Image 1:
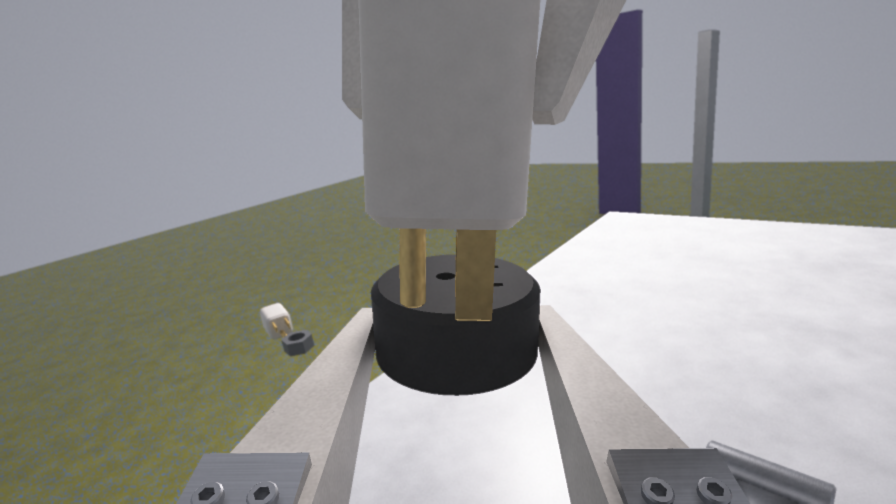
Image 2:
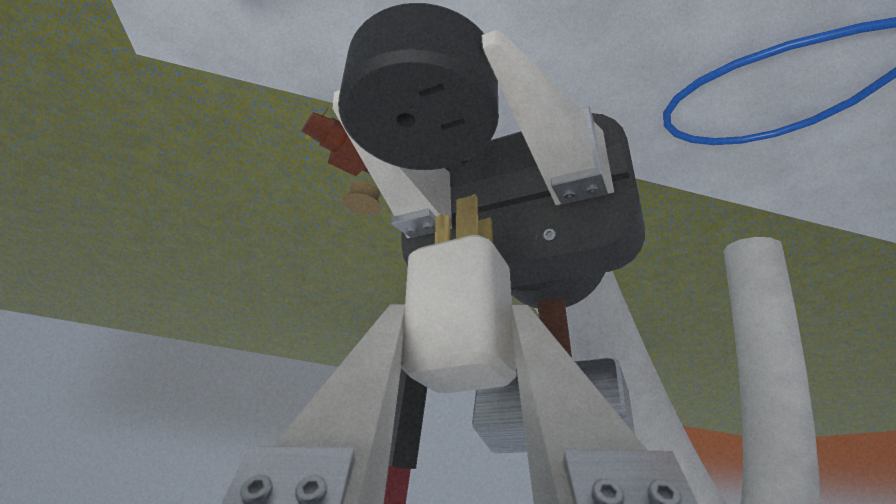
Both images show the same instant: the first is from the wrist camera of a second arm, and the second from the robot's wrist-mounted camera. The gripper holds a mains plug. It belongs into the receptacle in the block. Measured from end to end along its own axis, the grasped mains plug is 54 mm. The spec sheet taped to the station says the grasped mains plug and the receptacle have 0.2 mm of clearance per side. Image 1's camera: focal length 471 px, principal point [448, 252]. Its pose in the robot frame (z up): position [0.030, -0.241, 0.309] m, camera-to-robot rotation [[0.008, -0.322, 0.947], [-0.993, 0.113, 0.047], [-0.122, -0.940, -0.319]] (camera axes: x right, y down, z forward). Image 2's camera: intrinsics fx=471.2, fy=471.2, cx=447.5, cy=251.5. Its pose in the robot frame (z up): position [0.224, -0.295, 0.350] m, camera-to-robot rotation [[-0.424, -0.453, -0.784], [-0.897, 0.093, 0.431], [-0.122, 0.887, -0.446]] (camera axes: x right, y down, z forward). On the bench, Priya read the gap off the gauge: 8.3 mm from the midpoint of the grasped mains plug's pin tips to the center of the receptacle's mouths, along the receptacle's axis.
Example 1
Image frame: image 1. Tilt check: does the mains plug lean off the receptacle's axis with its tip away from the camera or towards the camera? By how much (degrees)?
Towards, 2 degrees

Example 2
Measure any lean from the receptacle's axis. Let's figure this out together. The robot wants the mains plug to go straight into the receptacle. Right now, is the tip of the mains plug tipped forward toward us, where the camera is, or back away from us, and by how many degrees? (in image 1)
Forward toward us, 2 degrees.

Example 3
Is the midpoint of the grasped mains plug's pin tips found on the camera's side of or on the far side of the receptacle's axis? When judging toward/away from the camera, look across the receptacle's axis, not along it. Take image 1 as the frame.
Camera's side

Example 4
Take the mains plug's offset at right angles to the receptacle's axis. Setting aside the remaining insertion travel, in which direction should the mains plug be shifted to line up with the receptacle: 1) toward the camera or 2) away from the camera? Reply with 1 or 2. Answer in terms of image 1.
2

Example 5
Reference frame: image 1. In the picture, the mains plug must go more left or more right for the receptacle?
More right

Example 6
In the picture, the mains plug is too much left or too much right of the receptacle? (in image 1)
Too much left

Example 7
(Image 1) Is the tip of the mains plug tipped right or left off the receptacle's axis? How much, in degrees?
Left, 2 degrees

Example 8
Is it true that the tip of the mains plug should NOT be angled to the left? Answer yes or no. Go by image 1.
yes

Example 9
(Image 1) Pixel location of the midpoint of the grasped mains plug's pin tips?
[444, 304]

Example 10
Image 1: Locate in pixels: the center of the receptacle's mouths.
[468, 275]

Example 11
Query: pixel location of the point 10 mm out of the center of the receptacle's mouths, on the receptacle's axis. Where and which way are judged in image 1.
[467, 239]

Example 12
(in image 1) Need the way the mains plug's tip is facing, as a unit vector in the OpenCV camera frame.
[-0.02, 0.96, 0.28]

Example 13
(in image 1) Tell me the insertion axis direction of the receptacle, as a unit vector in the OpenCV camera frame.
[0.02, 0.95, 0.32]

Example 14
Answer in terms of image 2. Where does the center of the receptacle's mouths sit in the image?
[425, 113]

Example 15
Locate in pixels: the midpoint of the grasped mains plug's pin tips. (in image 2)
[459, 213]

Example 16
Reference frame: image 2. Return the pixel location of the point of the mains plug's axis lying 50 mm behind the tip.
[459, 365]

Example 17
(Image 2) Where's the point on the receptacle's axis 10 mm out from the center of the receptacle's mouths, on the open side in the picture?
[423, 142]

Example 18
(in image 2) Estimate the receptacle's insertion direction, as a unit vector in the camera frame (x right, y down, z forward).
[0.03, -0.87, 0.49]

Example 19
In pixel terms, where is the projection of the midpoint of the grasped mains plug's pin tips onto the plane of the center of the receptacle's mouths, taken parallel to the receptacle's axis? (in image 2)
[460, 192]

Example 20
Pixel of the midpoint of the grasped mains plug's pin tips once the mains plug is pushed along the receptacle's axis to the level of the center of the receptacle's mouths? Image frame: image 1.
[445, 344]
